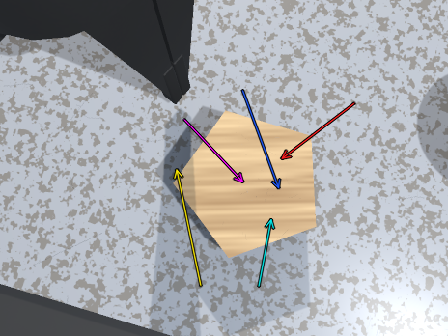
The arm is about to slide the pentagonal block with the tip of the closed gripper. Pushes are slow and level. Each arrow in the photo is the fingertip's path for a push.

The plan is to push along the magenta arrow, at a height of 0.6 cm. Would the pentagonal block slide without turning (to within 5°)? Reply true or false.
true
